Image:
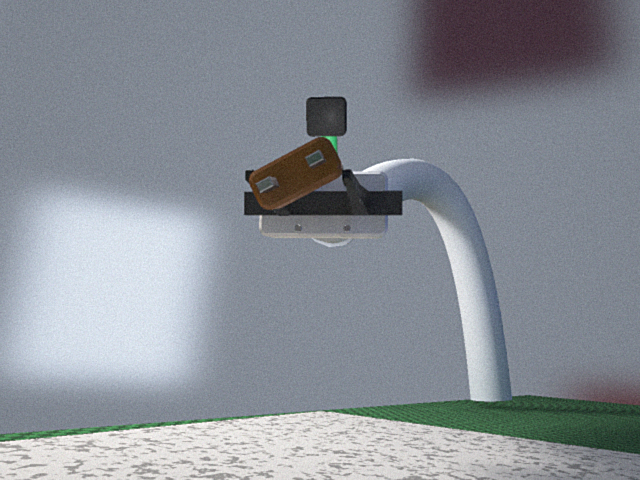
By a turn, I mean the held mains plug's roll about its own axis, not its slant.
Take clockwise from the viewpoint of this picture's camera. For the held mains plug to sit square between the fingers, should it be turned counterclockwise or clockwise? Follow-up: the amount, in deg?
Clockwise, 27 deg
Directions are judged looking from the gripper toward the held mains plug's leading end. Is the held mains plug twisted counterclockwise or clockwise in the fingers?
Clockwise
